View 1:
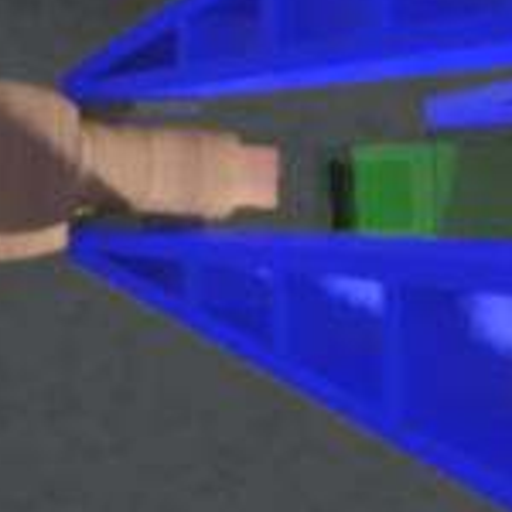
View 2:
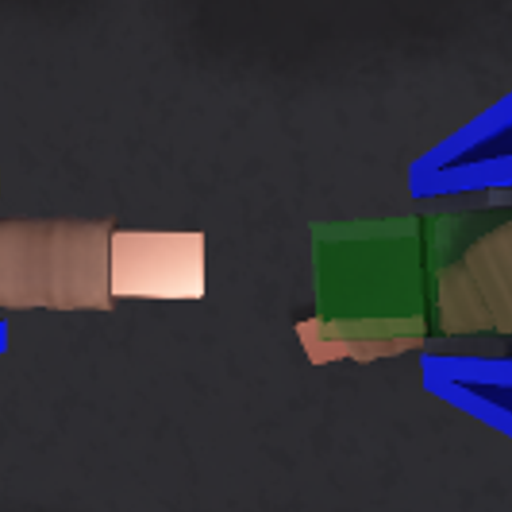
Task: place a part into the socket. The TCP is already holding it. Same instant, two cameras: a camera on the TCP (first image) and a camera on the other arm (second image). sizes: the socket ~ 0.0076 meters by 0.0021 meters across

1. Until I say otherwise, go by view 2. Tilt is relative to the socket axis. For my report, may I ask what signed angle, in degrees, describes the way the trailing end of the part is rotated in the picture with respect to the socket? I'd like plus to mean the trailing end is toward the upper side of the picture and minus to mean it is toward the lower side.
+4°
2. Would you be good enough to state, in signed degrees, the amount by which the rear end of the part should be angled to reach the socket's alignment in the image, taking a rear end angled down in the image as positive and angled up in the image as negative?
+4°
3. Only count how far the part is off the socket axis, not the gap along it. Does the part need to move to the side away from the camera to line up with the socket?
Yes
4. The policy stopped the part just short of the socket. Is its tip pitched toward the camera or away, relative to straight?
Its tip is pitched away from the camera.
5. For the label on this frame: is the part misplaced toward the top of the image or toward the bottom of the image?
Top
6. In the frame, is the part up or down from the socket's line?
It's up from the line in the frame.
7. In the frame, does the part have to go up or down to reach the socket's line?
It has to go down in the frame.
